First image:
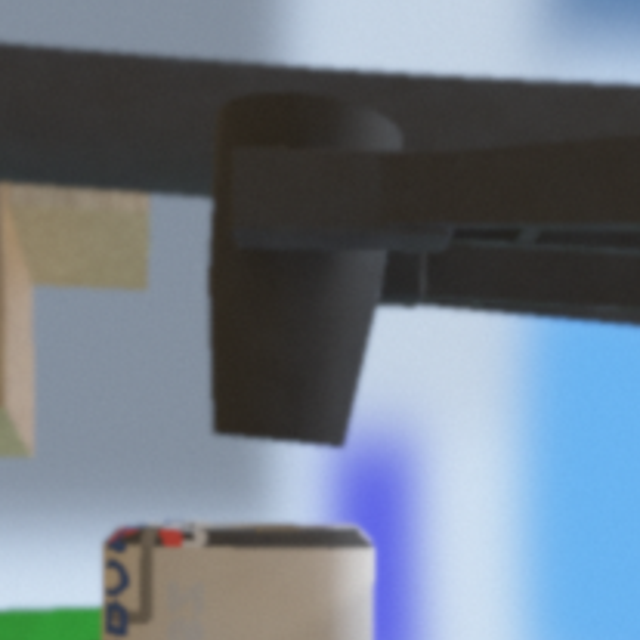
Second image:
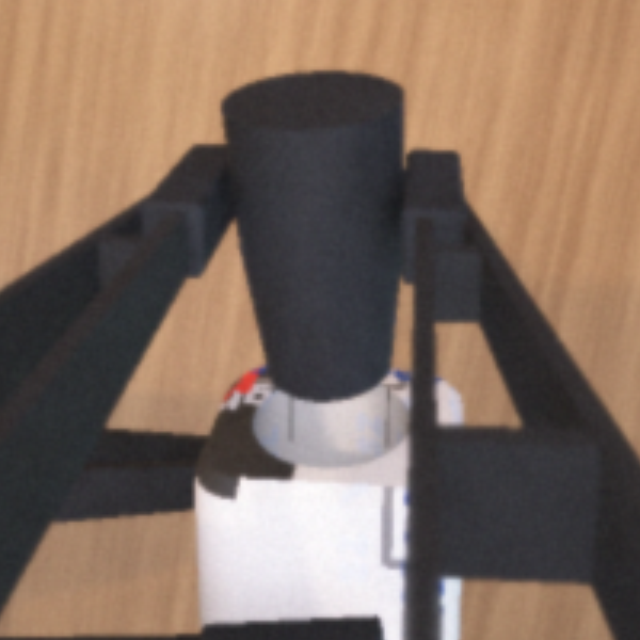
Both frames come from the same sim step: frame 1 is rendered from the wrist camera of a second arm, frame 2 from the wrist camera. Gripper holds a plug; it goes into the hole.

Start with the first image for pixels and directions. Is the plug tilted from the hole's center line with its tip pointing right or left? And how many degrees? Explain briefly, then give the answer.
Tip at (278, 441)
30 mm back along its center line: (304, 179)
If it were straight, that would be at (282, 182)
The difference has a component of 22.3 px right
At about 8.68 px/mm, that's 22.3 / 8.68 = 2.6 mm
Its rear end leans asin(2.6 / 30) = 5° that way, so its tip points left
Final answer: 5° left
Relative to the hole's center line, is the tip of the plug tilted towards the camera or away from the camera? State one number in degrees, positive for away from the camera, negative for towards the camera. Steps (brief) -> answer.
If it were straight, the plug would be seen about 94° from end-on
It's seen about 91° from end-on
Its rear end leans 94 - 91 = 3° towards the camera, so its tip points away from the camera
Final answer: +3
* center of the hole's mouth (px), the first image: (247, 526)
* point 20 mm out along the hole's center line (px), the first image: (249, 355)
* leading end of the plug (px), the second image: (330, 362)
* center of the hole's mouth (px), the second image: (332, 418)
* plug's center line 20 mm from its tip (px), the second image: (321, 218)
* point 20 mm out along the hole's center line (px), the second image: (332, 276)
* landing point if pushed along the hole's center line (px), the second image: (330, 434)
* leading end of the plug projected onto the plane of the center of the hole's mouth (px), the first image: (277, 526)
